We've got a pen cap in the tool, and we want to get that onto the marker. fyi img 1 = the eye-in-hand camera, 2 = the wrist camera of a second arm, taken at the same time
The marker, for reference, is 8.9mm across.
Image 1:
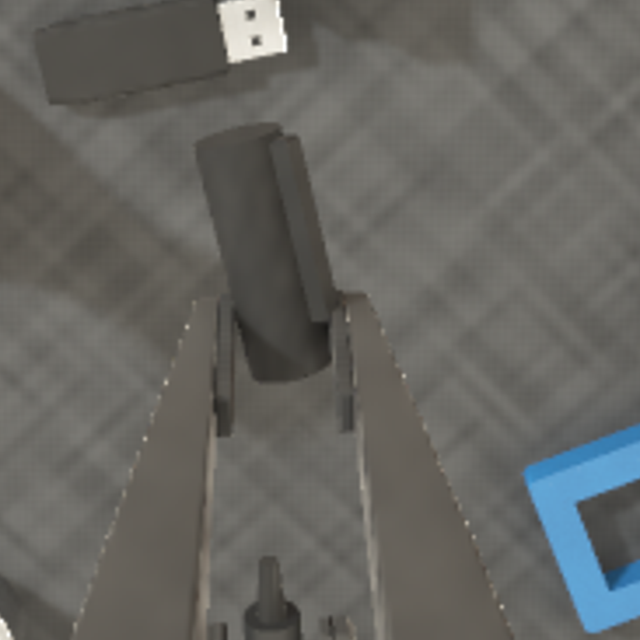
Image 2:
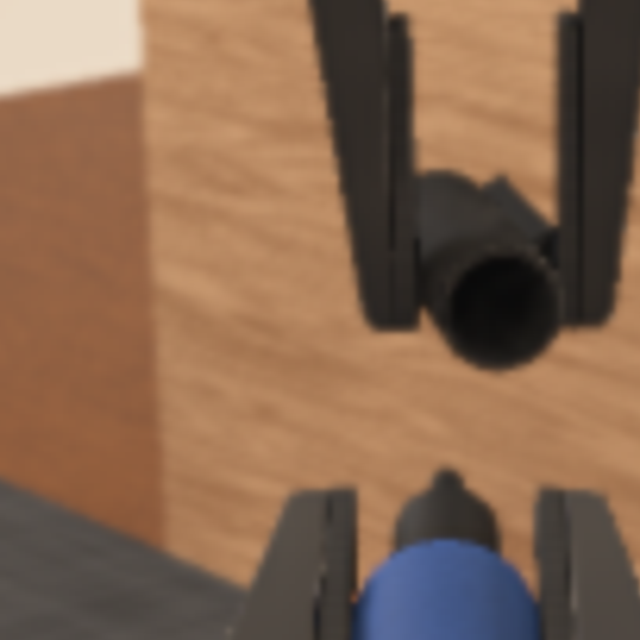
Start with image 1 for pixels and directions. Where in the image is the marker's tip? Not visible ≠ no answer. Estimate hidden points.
(268, 560)
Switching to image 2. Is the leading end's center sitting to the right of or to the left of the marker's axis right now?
right
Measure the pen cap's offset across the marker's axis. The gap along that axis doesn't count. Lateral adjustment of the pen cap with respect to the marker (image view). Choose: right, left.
Left
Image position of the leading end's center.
(502, 309)
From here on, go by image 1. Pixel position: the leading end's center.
(293, 366)
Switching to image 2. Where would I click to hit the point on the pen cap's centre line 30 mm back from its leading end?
(441, 231)
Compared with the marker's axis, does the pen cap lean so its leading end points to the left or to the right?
right
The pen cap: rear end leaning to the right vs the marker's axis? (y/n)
no
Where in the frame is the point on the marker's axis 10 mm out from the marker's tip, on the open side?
(447, 430)
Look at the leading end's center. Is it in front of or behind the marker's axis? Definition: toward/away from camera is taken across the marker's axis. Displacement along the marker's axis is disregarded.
in front
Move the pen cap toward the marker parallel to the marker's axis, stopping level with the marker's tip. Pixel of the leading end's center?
(507, 458)
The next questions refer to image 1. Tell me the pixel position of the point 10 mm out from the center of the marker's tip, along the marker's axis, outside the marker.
(265, 498)
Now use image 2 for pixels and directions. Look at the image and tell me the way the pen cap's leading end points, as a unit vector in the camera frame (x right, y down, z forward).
[0.18, 0.29, -0.94]
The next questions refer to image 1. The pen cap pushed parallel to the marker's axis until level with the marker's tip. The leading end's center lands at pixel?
(302, 567)
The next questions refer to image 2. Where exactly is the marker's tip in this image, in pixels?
(447, 483)
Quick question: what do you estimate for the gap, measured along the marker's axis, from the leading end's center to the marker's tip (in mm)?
30.8 mm
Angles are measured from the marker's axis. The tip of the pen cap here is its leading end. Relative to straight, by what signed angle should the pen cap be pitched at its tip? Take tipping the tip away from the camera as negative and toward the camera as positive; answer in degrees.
-7°
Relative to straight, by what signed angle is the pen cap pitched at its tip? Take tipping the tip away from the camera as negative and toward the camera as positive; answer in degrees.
+7°
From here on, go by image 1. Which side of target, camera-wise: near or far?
Near.
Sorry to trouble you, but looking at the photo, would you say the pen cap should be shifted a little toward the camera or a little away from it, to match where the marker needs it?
away
